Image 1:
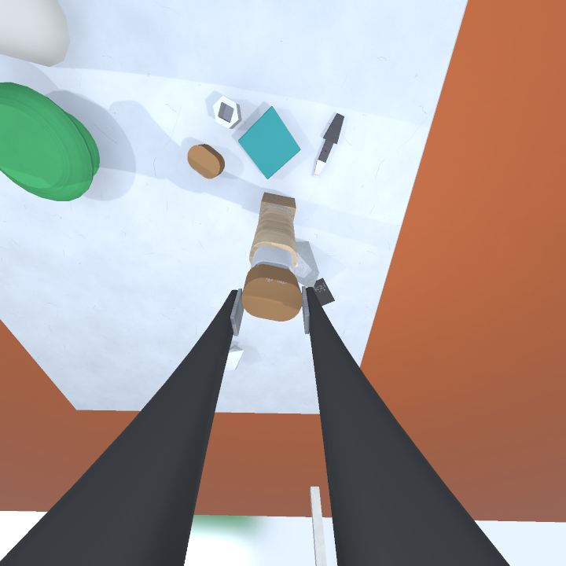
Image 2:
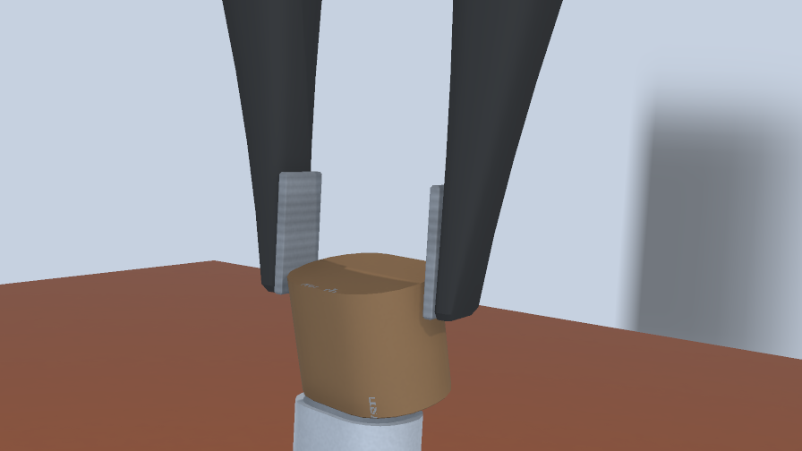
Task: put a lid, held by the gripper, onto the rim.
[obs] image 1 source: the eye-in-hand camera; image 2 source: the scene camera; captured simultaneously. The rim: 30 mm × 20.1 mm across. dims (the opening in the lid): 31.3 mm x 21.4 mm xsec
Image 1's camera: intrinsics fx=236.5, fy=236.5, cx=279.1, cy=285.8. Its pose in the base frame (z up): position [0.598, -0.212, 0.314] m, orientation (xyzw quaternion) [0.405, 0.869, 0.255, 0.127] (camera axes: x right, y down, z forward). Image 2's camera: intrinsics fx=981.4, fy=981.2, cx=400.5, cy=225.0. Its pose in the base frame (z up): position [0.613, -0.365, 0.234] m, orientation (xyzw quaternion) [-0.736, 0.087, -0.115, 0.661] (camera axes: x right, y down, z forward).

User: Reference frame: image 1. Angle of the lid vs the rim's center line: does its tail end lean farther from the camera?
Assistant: no
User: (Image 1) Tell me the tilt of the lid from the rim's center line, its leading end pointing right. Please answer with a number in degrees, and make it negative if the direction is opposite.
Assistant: -3
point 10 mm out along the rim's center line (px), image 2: (360, 360)
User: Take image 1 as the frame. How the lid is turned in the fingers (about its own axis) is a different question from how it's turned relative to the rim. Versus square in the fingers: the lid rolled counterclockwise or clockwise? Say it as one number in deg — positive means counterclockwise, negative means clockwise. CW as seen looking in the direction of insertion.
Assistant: -17
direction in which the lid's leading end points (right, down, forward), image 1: [-0.05, -0.37, 0.93]
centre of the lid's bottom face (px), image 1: (271, 283)
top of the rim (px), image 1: (271, 274)
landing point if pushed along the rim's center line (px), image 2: (375, 400)
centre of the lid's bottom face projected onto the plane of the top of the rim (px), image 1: (271, 281)
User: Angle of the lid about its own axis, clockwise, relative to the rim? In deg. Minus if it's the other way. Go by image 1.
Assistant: 4
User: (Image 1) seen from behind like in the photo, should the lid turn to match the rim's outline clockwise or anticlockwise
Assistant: anticlockwise
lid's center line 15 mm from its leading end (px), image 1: (272, 292)
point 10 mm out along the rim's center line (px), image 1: (271, 282)
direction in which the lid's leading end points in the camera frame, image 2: [0.11, 0.97, 0.22]
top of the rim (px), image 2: (358, 405)
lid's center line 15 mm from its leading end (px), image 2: (368, 323)
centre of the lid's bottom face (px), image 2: (376, 388)
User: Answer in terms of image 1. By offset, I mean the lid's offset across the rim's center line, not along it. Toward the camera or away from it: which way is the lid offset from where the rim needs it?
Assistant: Away
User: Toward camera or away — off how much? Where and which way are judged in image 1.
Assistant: 5.9 mm away from the camera.
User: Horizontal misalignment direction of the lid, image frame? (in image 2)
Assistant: right
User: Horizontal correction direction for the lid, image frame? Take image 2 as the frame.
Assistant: left
